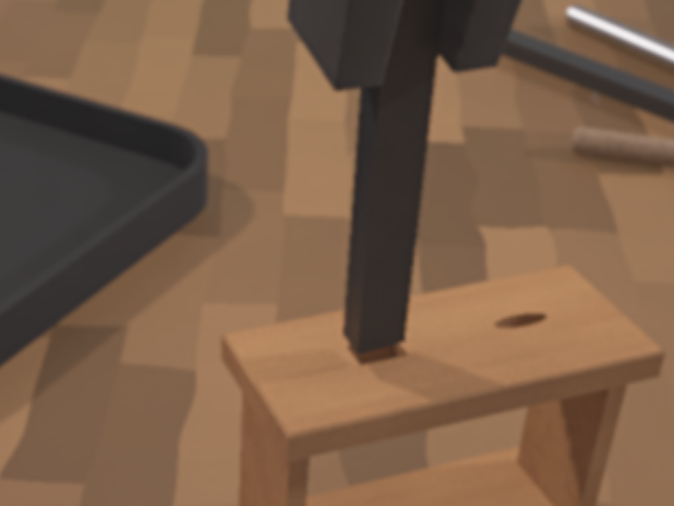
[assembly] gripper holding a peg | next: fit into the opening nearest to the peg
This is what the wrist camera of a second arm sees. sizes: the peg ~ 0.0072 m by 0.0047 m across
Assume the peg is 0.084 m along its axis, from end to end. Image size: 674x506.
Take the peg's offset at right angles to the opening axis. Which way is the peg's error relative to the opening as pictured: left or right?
Left
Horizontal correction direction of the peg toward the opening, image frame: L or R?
R
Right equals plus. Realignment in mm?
0.7 mm
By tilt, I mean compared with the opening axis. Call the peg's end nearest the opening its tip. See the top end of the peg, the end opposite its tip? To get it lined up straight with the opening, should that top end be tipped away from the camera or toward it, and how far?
Away from the camera, 6 degrees.
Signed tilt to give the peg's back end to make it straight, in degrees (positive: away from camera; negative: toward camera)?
+6°
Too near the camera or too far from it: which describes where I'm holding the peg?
Too near the camera.
